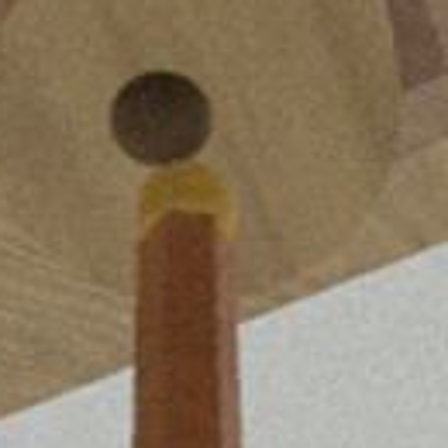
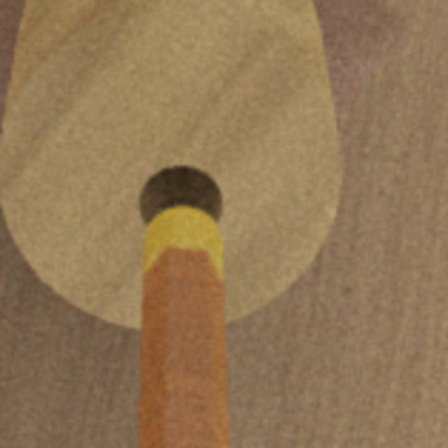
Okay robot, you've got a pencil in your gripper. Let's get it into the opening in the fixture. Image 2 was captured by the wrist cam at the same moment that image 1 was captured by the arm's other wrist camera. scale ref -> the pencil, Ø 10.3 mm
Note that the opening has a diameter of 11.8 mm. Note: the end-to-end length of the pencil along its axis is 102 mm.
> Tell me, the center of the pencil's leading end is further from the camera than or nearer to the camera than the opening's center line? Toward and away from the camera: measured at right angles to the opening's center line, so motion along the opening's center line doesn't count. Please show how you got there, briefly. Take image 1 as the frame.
Image 1: leading end at (185, 200), opening at (160, 120)
Image 2: leading end at (182, 239), opening at (180, 205)
Let g be the gap along the axis, d the offset away from image 1's camera, and s the offset to the right in image 1
s ≈ 2.7 mm
In image 1 it looks 8.3 mm out along the axis: 0.45 g + 0.89 d - 0.01 s = 8.3
In image 2 it looks 4.3 mm out along the axis: 0.47 g - 0.41 d - 0.78 s = 4.3
Solving: g = 15.1 mm, d = 1.7 mm
Answer: Further
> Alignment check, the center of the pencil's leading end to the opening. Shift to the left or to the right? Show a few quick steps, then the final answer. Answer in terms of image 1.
Leading end at (185, 200), opening at (160, 120)
Gap along the axis ≈ 15.1 mm
Pushed straight in, it lands at (184, 134)
Its miss has a component of 23.9 px to the right
Scale that way ≈ 8.75 px/mm
Offset = 23.9 / 8.75 = 2.7 mm
Answer: Left
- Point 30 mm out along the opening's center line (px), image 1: (159, 259)
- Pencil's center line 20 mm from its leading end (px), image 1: (186, 300)
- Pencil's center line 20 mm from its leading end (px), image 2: (183, 322)
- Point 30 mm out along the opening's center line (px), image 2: (181, 322)
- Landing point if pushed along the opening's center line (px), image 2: (182, 183)
